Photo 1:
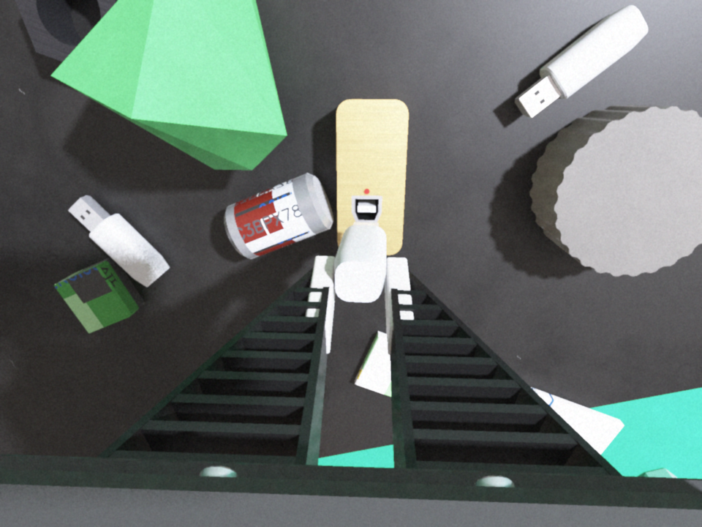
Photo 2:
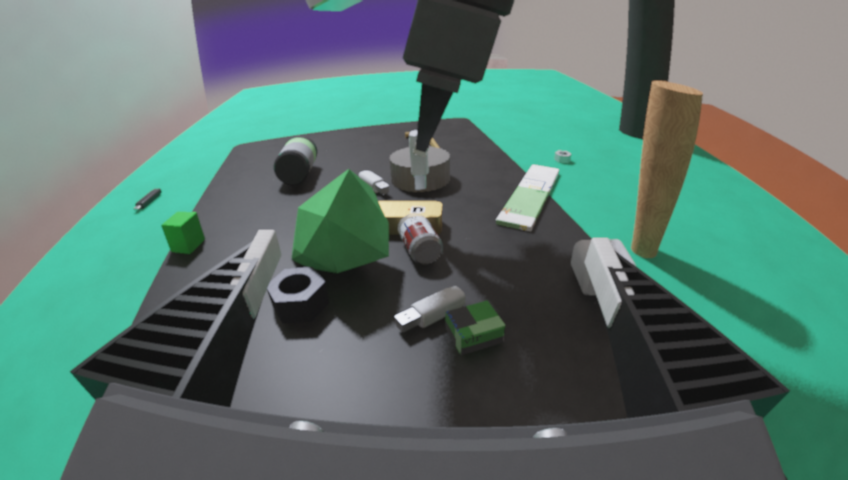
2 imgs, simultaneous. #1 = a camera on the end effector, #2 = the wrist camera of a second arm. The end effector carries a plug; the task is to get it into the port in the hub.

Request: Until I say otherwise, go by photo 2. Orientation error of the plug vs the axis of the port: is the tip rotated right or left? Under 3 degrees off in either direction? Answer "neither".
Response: neither
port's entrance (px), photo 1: x=366, y=209
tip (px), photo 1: x=366, y=233
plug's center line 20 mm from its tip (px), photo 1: x=363, y=252
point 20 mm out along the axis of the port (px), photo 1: x=366, y=224
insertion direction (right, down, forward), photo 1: [0.04, -0.36, 0.93]
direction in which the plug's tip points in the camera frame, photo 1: [0.08, -0.34, 0.94]
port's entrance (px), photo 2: x=418, y=209
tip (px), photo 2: x=421, y=187
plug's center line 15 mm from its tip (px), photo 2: x=419, y=168
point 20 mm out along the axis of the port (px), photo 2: x=416, y=185
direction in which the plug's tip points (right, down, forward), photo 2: [0.06, 0.83, 0.56]
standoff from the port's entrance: 18.9 mm
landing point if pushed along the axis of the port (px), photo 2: x=422, y=209
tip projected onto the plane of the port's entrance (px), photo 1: x=366, y=218
